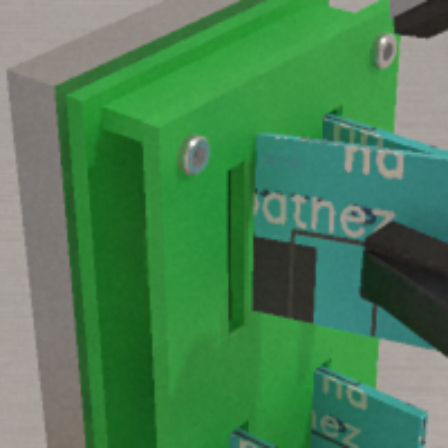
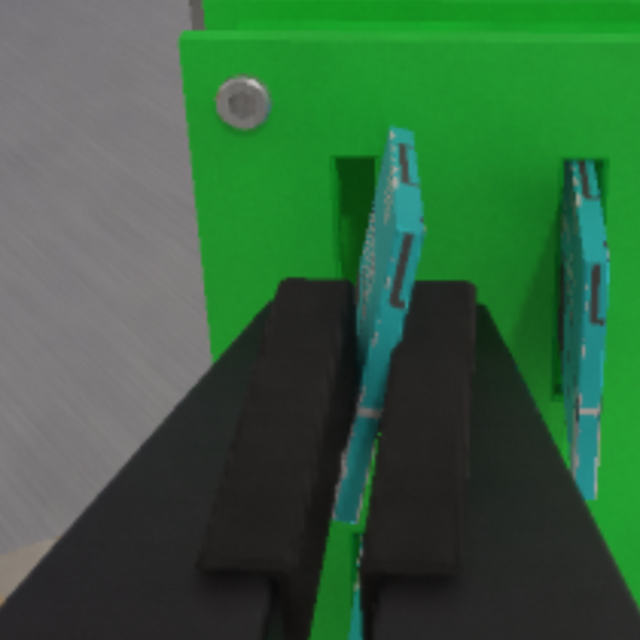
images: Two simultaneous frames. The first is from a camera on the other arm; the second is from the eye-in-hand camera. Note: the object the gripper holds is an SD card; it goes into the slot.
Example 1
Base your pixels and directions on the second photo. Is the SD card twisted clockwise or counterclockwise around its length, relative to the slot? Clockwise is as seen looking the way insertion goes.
clockwise
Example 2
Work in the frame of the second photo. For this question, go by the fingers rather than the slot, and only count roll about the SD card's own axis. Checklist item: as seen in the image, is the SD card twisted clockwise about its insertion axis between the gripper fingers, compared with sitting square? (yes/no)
Yes
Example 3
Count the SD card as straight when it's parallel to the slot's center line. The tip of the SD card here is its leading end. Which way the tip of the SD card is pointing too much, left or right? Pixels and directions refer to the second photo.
It points too much to the left.
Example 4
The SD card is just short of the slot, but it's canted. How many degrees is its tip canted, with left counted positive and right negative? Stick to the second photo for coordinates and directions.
+3°
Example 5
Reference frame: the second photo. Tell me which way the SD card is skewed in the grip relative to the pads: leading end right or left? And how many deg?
6 degrees left
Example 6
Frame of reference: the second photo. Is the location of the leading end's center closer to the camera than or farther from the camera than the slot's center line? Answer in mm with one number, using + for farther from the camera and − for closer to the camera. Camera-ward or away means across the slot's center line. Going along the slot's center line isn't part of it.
-5
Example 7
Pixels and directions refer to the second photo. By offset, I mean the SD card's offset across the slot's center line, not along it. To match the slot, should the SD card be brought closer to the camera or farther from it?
Farther
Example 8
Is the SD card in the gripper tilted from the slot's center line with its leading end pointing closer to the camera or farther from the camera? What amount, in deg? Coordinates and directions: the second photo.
8 degrees farther
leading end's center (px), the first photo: (257, 223)
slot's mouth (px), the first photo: (238, 252)
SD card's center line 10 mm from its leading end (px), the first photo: (320, 234)
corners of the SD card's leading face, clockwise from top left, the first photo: (255, 134), (264, 132), (259, 307), (250, 310)
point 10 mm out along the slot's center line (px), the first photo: (297, 275)
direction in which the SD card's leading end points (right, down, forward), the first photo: [-0.79, -0.23, 0.56]
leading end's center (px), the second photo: (374, 251)
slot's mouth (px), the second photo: (359, 284)
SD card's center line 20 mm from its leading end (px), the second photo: (375, 325)
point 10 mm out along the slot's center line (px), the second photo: (351, 333)
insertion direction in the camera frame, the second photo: [0.00, -0.52, 0.86]
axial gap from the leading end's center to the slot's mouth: 2 mm
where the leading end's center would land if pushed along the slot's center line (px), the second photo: (375, 242)
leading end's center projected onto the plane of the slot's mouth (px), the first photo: (246, 218)
